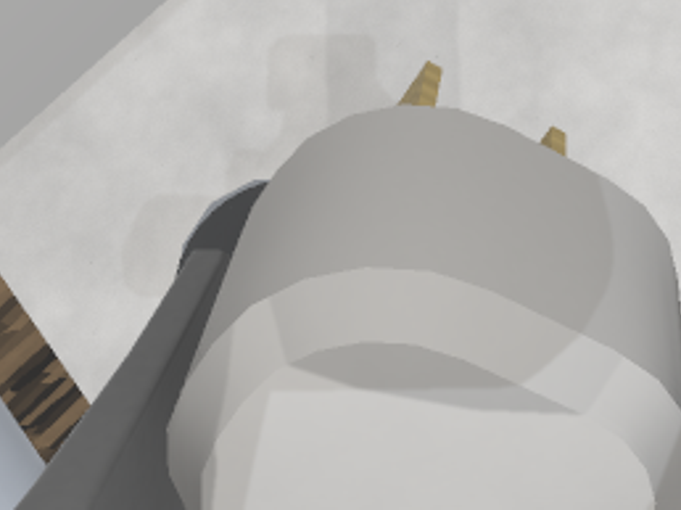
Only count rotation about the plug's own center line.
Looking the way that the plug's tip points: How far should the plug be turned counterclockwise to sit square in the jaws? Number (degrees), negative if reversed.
31
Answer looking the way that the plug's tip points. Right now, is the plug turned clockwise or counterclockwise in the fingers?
clockwise
